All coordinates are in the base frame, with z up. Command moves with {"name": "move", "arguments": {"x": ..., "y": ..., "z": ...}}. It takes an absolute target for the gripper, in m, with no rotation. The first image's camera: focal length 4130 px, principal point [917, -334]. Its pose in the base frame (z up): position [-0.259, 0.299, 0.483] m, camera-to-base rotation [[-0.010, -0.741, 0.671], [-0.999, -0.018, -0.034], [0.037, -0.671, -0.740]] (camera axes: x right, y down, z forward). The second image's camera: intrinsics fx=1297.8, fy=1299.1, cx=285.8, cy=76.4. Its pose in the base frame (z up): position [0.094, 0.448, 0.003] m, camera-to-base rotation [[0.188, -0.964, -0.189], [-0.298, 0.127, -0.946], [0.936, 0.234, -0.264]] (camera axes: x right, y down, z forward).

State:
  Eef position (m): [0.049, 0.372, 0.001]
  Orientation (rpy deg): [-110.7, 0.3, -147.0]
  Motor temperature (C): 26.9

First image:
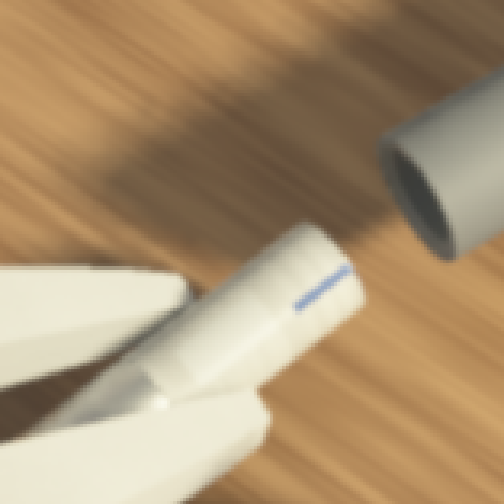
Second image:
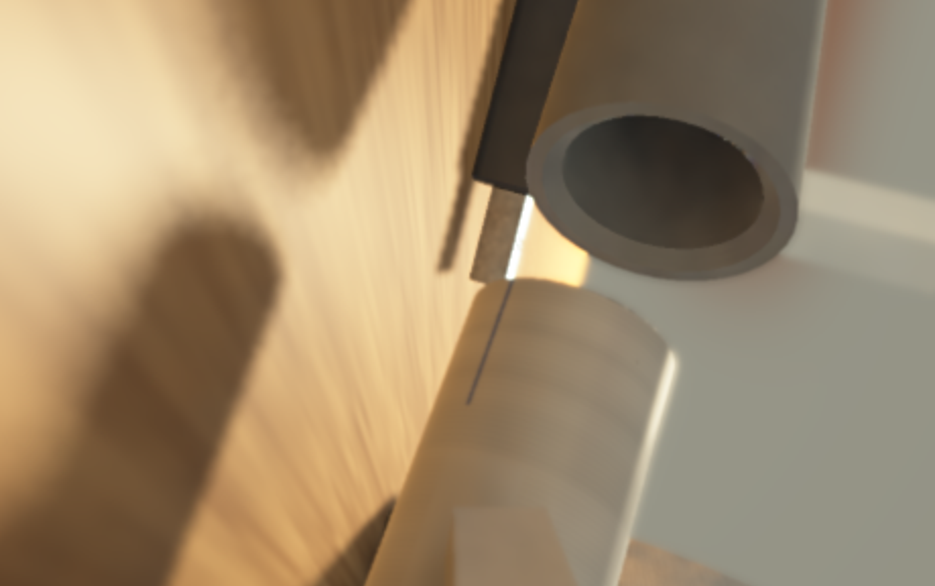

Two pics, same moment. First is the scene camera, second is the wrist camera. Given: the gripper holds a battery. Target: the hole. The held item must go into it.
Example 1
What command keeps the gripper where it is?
{"name": "move", "arguments": {"x": 0.049, "y": 0.372, "z": 0.001}}
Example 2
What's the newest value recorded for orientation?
[-110.7, 0.3, -147.0]
